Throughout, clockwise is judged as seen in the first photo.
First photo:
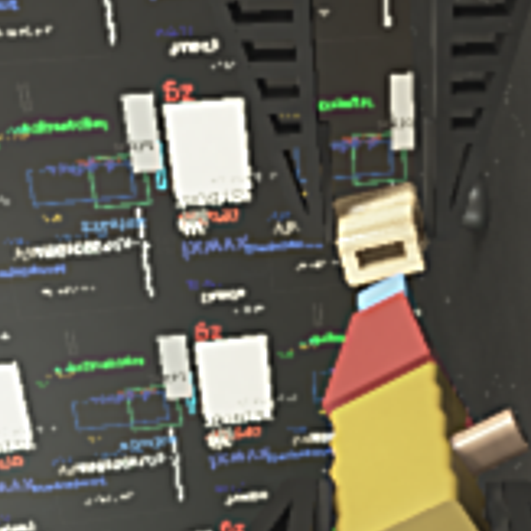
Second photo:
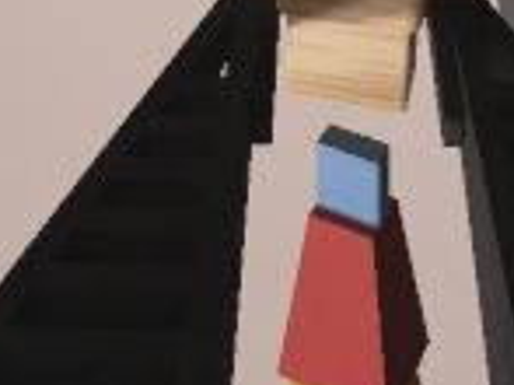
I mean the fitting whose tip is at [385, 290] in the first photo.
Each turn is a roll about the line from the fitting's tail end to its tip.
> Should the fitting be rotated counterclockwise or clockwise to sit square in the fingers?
Clockwise
